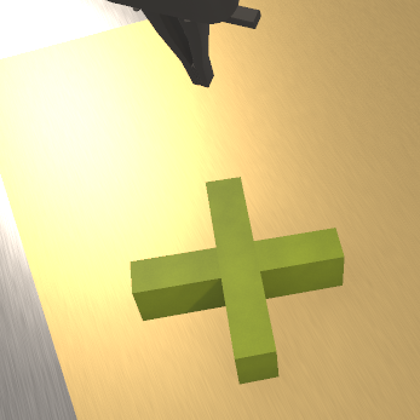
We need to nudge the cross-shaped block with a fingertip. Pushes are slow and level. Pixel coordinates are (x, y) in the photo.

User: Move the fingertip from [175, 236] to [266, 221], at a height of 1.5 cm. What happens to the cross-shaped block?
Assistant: It slides, and turns clockwise by about 30° (seen from above).

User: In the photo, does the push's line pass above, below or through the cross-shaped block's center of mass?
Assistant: Above it

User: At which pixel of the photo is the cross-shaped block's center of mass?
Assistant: [240, 274]

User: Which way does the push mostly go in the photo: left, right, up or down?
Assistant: right
